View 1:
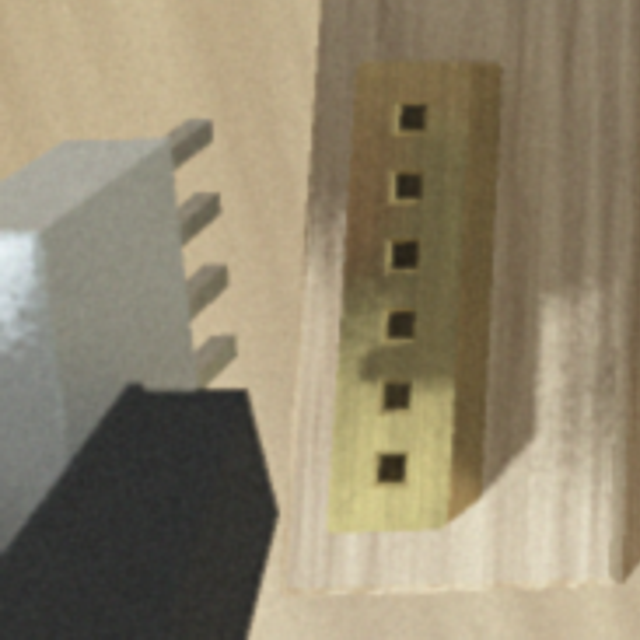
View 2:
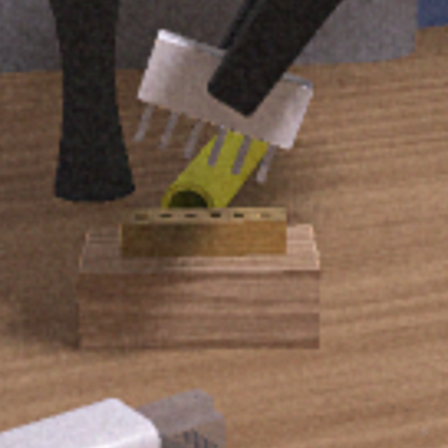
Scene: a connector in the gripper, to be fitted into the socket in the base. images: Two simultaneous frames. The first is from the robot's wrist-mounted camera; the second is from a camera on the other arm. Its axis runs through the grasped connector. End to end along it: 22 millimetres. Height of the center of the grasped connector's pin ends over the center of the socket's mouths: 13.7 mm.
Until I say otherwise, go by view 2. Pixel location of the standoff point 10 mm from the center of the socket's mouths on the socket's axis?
[202, 168]
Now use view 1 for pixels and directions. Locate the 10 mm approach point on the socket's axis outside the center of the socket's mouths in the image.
[345, 308]
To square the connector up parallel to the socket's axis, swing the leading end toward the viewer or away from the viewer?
away
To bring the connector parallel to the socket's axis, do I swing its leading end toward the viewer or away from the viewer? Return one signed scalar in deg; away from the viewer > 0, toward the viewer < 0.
7
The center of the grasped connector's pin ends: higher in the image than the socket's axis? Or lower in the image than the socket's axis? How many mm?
higher, 2 mm
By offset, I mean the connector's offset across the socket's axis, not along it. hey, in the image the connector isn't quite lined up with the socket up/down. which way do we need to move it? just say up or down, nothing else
down
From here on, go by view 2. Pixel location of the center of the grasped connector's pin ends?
[198, 160]
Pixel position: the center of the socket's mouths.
[202, 215]
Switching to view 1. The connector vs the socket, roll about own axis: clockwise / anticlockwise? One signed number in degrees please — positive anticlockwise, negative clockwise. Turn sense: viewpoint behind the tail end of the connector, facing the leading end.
0
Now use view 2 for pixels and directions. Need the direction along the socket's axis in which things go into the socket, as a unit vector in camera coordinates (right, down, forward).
[0.04, 0.91, 0.41]
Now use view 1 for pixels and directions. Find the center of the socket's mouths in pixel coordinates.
[400, 290]
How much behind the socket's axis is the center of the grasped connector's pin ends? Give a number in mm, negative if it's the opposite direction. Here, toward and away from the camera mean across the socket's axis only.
6
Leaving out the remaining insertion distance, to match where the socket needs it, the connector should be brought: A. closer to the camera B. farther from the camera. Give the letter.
A
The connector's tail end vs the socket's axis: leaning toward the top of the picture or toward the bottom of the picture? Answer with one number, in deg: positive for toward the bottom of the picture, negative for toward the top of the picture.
20
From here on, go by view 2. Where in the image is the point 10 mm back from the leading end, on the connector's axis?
[215, 114]
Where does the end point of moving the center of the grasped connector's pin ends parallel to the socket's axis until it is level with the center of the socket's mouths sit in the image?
[199, 226]
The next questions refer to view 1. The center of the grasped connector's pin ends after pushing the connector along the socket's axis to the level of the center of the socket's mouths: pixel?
[310, 285]
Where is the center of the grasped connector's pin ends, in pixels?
[220, 310]
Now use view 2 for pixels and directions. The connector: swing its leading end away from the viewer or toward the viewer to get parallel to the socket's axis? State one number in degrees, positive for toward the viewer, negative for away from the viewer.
2
